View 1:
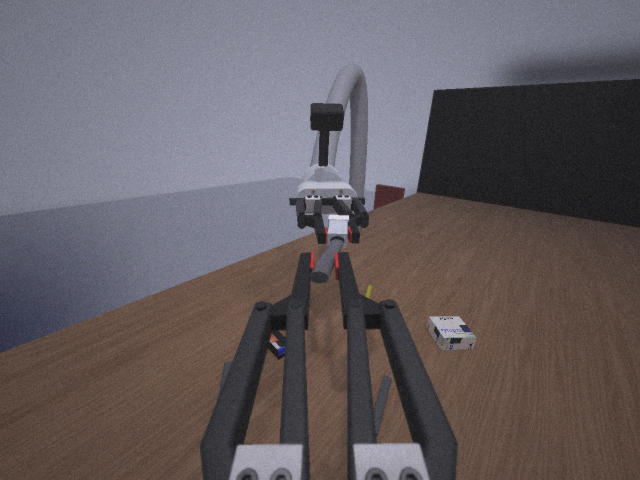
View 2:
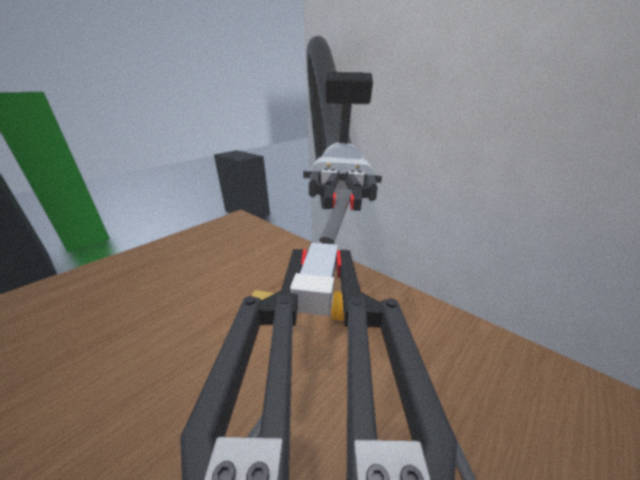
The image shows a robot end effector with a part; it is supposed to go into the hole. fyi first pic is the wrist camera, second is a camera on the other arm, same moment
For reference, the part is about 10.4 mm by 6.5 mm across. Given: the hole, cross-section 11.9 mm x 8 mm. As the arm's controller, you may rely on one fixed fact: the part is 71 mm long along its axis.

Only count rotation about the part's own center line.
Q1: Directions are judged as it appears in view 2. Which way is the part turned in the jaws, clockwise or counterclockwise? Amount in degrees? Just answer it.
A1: counterclockwise, 1 degree
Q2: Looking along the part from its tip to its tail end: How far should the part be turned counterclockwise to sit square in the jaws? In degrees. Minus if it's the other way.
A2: -1
